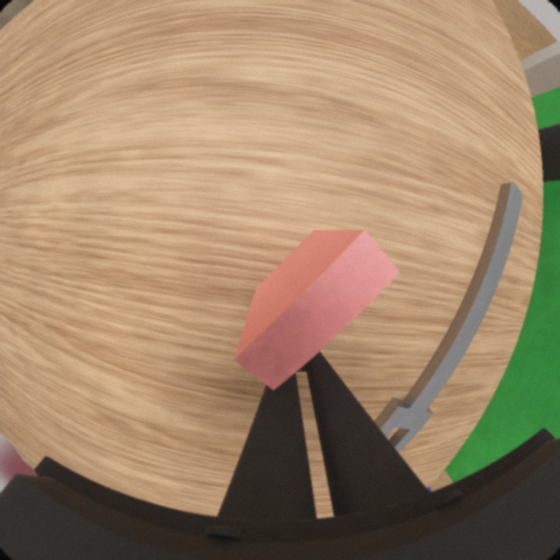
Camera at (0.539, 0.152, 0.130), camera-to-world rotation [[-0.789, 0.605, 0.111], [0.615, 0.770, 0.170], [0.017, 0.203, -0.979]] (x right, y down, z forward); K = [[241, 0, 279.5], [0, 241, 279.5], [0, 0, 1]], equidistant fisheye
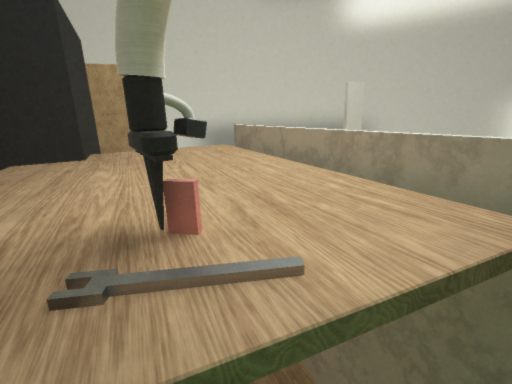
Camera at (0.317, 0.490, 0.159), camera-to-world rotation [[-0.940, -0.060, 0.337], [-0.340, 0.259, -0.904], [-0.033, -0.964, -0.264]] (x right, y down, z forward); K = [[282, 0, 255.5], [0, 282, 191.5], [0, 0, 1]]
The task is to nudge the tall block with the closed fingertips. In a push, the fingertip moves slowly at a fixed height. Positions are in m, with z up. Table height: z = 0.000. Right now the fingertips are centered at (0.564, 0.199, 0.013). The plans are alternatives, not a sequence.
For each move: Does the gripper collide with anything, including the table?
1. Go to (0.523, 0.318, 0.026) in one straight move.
No.
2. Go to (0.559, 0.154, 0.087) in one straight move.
Yes.
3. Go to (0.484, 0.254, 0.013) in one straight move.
No.
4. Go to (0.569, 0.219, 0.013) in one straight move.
No.
